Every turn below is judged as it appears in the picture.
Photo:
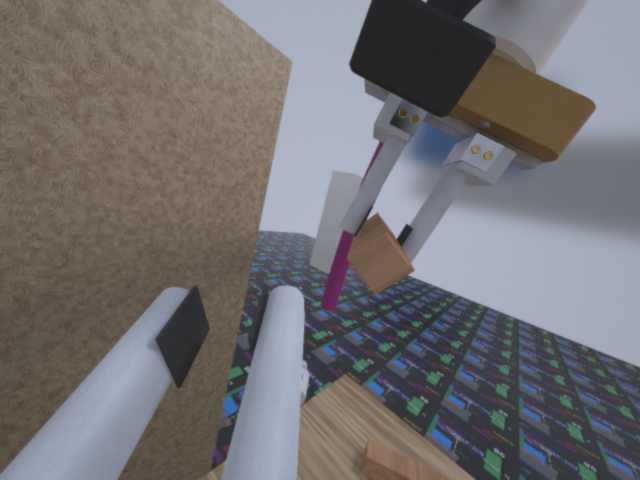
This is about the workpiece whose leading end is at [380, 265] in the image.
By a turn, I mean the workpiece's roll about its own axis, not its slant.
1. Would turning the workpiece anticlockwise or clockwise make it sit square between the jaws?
anticlockwise
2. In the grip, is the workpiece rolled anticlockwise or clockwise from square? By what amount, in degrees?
24° clockwise
